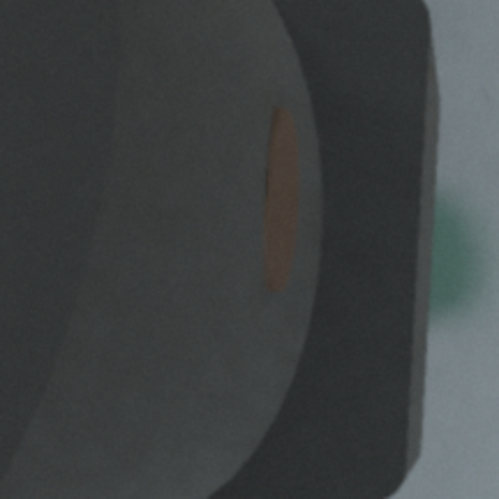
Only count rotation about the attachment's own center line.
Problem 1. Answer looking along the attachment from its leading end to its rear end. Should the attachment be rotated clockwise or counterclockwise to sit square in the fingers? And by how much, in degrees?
2° clockwise
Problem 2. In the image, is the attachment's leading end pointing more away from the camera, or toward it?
Away
